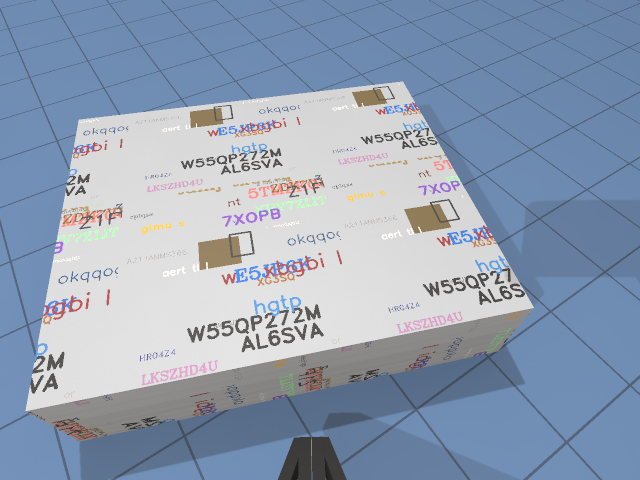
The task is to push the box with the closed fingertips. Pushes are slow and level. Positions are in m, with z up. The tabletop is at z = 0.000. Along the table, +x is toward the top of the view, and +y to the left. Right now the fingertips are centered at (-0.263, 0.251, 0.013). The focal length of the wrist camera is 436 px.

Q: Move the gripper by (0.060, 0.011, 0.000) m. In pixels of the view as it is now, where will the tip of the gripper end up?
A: (282, 255)

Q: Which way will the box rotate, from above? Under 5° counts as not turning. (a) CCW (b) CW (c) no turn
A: c
